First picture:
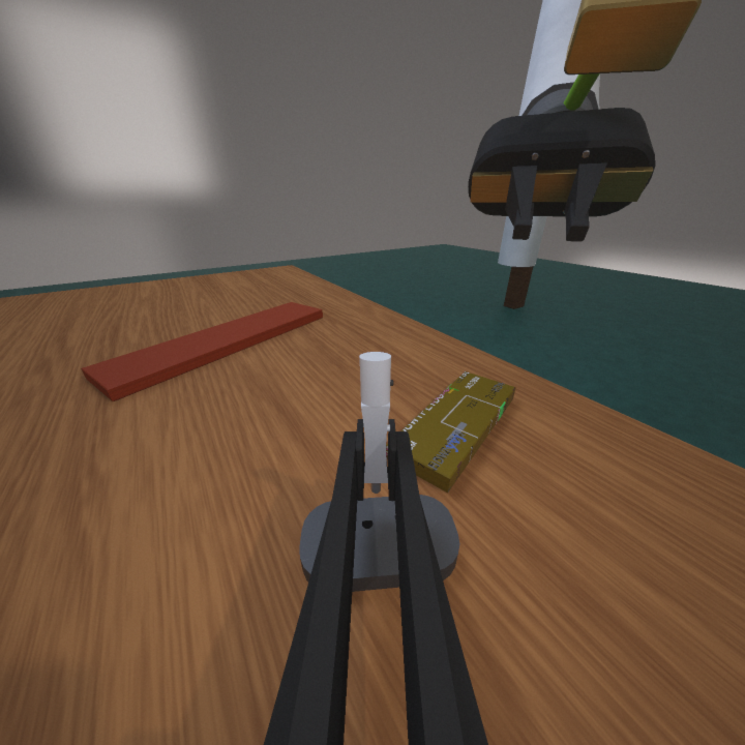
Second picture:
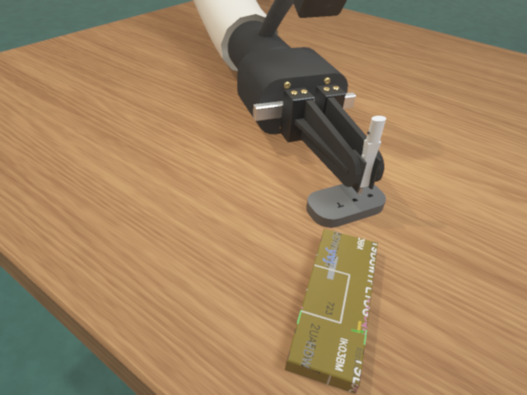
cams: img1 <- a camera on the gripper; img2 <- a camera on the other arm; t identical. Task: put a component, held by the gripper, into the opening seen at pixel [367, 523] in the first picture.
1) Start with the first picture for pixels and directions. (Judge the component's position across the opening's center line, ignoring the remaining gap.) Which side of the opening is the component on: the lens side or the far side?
the far side
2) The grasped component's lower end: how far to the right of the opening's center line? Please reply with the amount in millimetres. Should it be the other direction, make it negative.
3.3
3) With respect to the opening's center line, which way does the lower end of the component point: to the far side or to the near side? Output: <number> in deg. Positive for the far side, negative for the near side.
0.7
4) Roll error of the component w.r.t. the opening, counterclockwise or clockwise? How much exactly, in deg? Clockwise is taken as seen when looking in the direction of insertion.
clockwise, 5.4°
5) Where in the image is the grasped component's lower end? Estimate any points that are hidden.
(375, 489)
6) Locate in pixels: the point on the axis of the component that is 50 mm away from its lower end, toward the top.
(375, 372)
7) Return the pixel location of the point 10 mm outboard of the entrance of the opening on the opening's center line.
(367, 506)
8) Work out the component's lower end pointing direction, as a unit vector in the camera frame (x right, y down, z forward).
[0.01, 0.86, 0.50]
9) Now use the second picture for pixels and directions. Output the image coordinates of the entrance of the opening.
(355, 200)
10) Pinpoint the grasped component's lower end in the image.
(358, 192)
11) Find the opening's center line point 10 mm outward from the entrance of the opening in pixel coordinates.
(358, 189)
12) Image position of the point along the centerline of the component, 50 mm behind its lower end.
(376, 126)
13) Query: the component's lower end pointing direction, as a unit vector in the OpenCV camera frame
[-0.06, 0.78, 0.63]
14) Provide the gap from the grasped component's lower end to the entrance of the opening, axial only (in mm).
12.0 mm
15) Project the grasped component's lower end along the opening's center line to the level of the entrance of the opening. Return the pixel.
(355, 206)
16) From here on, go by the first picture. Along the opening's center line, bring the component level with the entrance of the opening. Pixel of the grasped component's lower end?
(375, 510)
